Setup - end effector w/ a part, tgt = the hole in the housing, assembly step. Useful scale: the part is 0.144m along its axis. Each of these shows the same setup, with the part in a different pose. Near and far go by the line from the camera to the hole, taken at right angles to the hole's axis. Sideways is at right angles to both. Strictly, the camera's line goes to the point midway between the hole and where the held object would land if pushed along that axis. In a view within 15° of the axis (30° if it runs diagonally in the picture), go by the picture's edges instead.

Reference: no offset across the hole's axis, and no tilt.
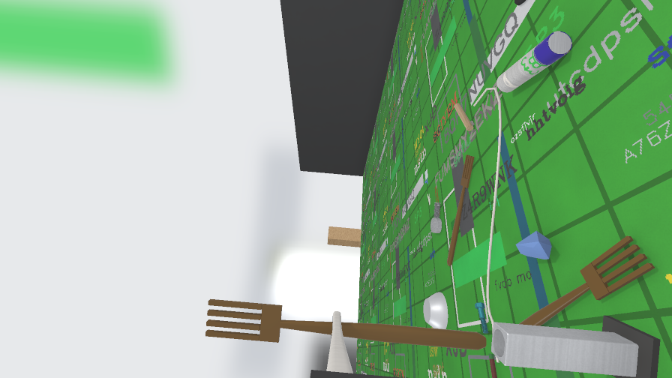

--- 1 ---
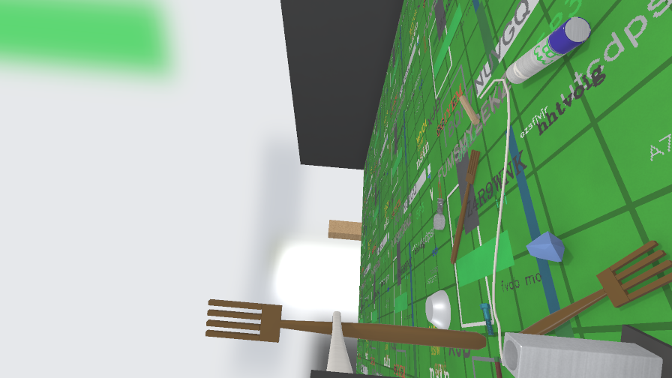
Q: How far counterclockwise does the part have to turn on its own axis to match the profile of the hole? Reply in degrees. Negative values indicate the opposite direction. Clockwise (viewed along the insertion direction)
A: -1
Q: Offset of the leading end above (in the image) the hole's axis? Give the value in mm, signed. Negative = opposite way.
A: 4.9
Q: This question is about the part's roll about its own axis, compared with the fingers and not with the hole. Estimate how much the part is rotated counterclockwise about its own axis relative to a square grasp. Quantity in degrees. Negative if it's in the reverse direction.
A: 0
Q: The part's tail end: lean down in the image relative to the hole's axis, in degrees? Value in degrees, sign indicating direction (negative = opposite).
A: 0
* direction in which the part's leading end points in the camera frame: [1.00, 0.09, 0.00]

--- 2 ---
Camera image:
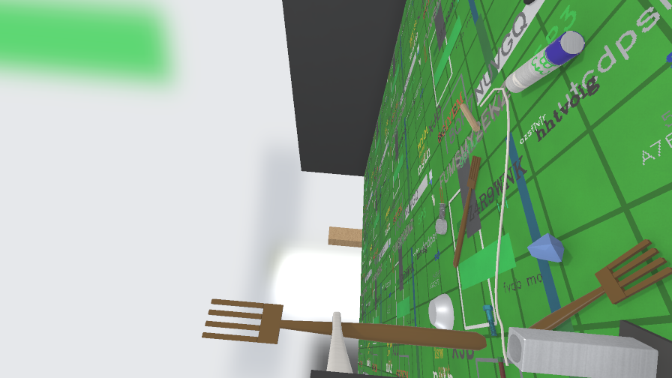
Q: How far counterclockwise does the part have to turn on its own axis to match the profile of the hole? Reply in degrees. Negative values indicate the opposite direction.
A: -29
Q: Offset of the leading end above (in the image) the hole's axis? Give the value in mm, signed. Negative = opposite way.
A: 1.7
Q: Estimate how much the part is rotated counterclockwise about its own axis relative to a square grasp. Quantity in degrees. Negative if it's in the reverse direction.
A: 29
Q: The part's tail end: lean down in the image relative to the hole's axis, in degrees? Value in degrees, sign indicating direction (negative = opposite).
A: 0
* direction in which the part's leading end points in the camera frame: [1.00, 0.09, 0.00]

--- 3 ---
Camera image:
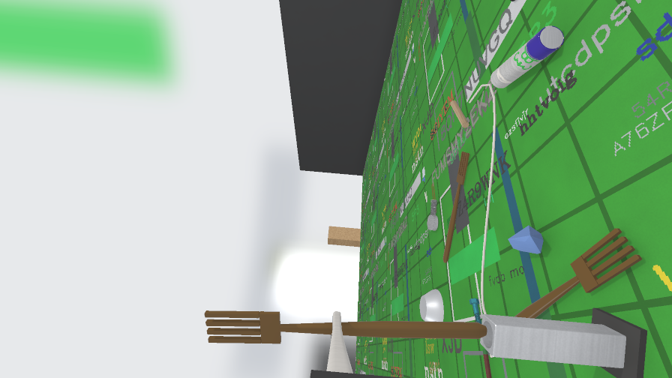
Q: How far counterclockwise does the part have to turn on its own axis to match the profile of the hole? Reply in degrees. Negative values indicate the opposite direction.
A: 17
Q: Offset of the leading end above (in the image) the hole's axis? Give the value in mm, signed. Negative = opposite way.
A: 1.8
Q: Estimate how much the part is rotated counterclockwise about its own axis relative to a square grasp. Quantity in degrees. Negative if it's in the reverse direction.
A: -17
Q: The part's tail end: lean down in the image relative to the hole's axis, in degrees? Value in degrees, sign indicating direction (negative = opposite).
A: 4
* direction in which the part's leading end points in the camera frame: [1.00, 0.01, 0.00]

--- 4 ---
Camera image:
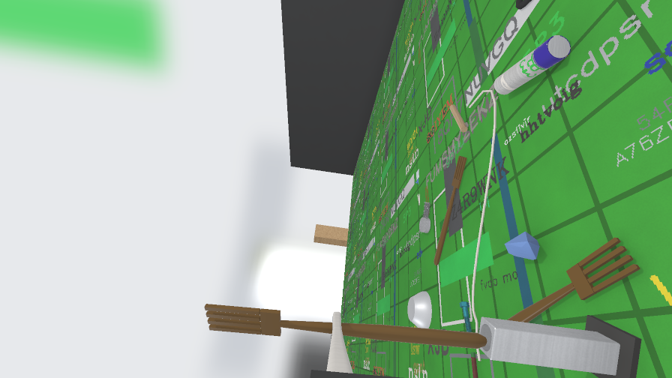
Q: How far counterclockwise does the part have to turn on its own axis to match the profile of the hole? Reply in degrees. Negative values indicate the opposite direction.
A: 30
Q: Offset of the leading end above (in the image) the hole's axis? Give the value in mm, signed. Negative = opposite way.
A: -2.0
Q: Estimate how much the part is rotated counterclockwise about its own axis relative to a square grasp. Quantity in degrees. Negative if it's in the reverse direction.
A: -30
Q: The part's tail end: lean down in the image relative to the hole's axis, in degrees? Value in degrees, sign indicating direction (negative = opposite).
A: 2
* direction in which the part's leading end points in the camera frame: [1.00, 0.09, 0.00]
